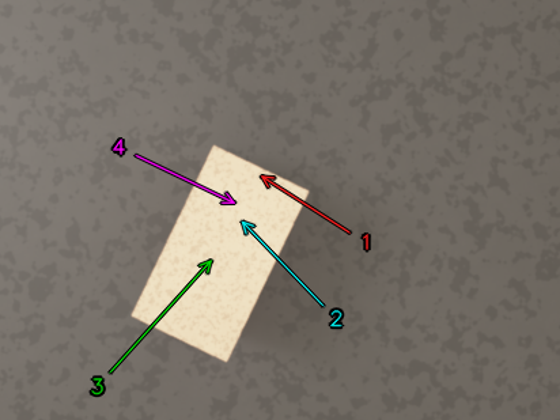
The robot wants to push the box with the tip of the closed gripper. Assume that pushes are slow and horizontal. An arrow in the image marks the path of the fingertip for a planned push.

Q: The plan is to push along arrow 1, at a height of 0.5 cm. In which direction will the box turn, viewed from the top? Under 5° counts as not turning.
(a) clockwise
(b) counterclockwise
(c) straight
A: b
